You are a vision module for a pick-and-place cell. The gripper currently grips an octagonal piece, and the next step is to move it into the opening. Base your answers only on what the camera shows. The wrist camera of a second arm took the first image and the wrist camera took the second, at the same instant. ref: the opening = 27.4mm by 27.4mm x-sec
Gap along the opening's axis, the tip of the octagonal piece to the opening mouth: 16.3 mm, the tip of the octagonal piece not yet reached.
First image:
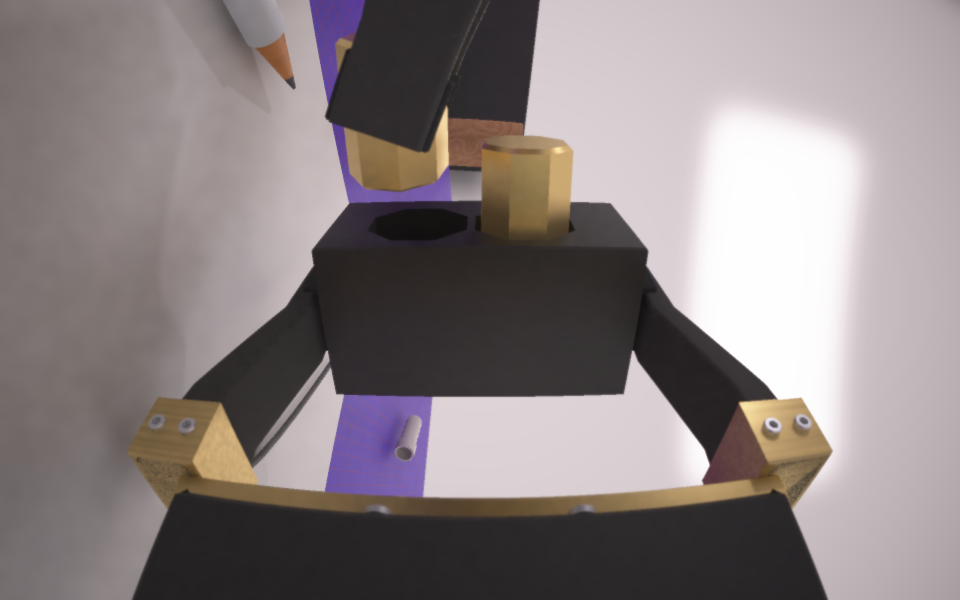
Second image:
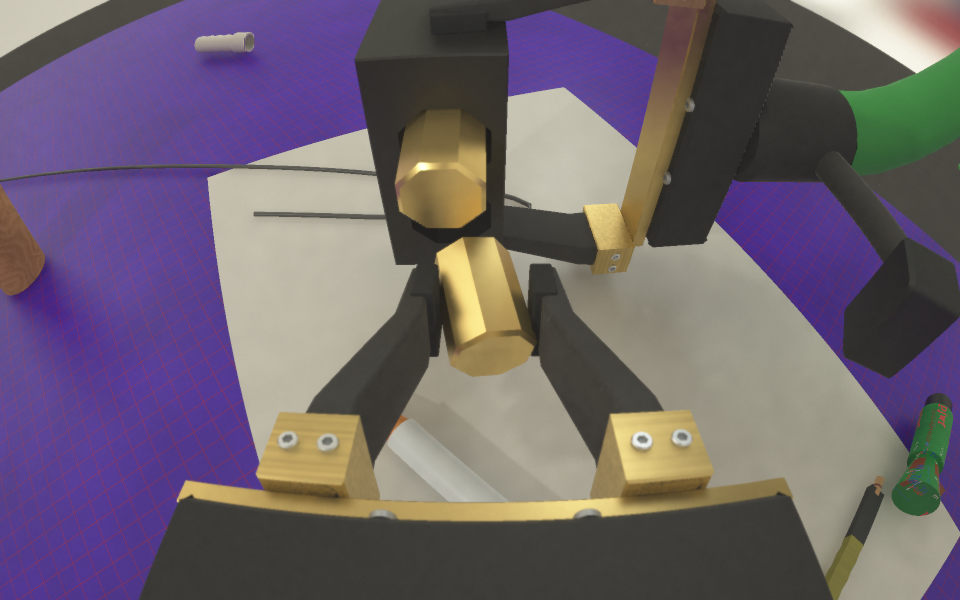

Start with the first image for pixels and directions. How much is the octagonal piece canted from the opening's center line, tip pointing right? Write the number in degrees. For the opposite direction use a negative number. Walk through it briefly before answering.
Tip at (399,172)
10 mm back along its center line: (396,136)
If it were straight, that would be at (397,134)
The difference has a component of 0.9 px left
At about 3.97 px/mm, that's 0.9 / 3.97 = 0.2 mm
Its rear end leans asin(0.2 / 10) = 1° that way, so its tip points right
So: +1
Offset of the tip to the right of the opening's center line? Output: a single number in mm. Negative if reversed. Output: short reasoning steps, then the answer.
Tip at (399,172), opening at (418,223)
Gap along the axis ≈ 16.3 mm
Pushed straight in, it lands at (402,231)
Its miss has a component of 16.6 px left
Scale that way ≈ 3.62 px/mm
Offset = 16.6 / 3.62 = 4.6 mm
So: -4.6
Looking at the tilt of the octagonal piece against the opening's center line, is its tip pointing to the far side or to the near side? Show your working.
Tip at (399,172)
10 mm back along its center line: (396,136)
If it were straight, that would be at (397,134)
The difference has a component of 1.2 px to the near side
At about 0.59 px/mm, that's 1.2 / 0.59 = 2.0 mm
Its rear end leans asin(2.0 / 10) = 12° that way, so its tip points to the far side
So: Far side
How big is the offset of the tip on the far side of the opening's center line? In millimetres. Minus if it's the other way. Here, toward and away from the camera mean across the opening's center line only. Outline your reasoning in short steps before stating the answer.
The first image: tip at (399,172), opening at (418,223)
The second image: tip at (470,260), opening at (450,216)
Let g be the gap along the axis, d the offset away from the first image's camera, and s the offset to the right in the first image
s ≈ -4.6 mm
In the first image it looks 13.4 mm out along the axis: 0.95 g + 0.32 d + 0.01 s = 13.4
In the second image it looks 7.0 mm across the axis (right is positive): -0.97 d - 0.24 s = 7.0
Solving: g = 16.2 mm, d = -6.1 mm
So: -6.1
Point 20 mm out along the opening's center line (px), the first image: (415,153)
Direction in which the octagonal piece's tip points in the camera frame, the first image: [-0.01, 0.77, 0.63]
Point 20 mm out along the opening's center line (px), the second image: (448,262)
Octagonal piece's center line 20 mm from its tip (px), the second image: (482,310)
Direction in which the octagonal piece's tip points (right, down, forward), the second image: [-0.20, -0.80, 0.57]
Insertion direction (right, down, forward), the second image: [0.00, -0.82, 0.58]
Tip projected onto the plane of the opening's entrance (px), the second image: (470,223)
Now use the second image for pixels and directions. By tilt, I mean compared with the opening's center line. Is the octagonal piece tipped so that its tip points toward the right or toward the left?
Its tip points toward the left.
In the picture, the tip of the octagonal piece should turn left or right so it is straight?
right
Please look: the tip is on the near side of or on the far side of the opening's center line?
Far side
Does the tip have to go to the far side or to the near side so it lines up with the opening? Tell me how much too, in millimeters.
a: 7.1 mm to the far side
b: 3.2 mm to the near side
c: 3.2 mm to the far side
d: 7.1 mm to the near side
b
